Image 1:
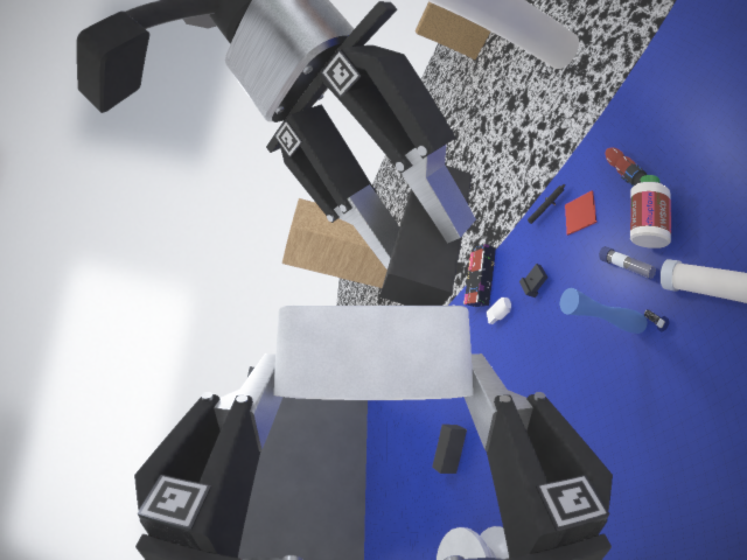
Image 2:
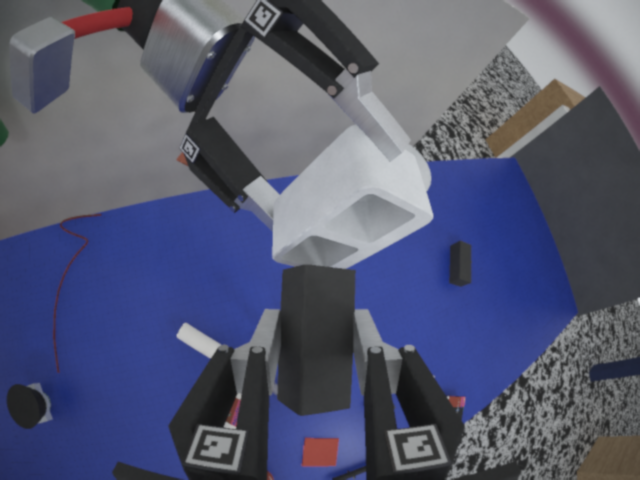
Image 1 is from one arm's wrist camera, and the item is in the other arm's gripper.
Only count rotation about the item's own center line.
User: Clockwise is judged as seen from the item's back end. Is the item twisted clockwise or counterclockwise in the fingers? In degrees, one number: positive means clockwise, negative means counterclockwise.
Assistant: 29
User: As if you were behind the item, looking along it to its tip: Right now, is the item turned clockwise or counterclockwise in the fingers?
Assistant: clockwise
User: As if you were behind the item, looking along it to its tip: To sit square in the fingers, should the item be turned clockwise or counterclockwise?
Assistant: counterclockwise
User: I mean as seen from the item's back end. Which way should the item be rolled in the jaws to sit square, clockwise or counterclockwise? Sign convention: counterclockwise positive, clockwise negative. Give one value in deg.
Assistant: 29
